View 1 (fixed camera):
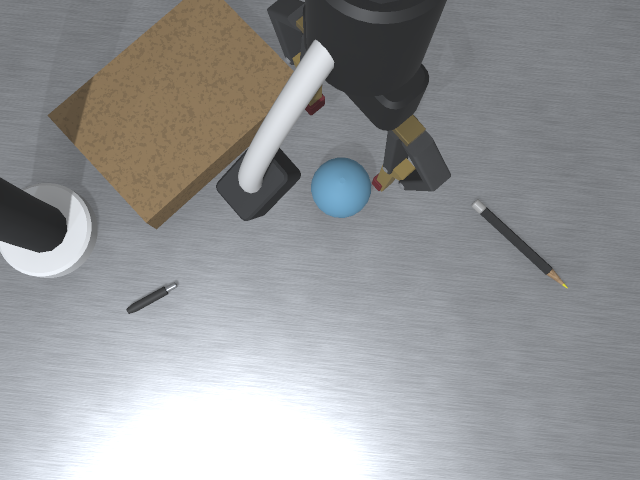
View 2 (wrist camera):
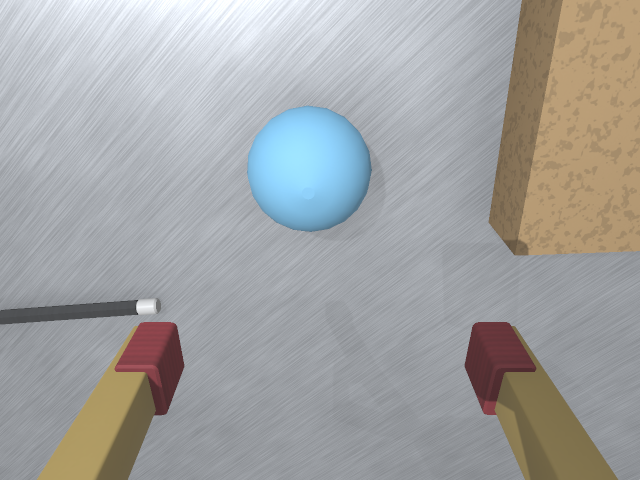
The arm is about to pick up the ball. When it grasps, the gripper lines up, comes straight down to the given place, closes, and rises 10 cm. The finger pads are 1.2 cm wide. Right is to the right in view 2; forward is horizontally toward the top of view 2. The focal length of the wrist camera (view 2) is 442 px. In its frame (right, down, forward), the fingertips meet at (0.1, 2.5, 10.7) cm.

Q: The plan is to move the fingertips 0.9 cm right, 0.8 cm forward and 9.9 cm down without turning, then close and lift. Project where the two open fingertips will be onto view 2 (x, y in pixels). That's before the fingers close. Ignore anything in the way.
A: (263, 175) and (423, 175)

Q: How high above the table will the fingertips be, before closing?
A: 4.2 cm

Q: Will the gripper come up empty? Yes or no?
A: Yes

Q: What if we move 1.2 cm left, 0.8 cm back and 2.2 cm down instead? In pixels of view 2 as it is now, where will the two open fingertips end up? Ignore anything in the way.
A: (164, 316) and (398, 316)

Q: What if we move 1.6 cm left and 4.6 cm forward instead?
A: (64, 161) and (422, 162)

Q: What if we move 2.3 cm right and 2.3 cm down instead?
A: (283, 290) and (523, 290)

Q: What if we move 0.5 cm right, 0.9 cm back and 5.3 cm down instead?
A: (241, 263) and (434, 263)

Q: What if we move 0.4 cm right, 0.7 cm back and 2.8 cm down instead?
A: (223, 300) and (450, 300)

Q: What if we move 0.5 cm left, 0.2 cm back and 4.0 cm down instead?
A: (199, 266) and (413, 266)

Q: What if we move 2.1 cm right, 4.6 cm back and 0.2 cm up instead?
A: (278, 473) and (519, 473)

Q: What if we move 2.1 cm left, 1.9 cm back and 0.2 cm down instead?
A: (113, 395) and (373, 395)
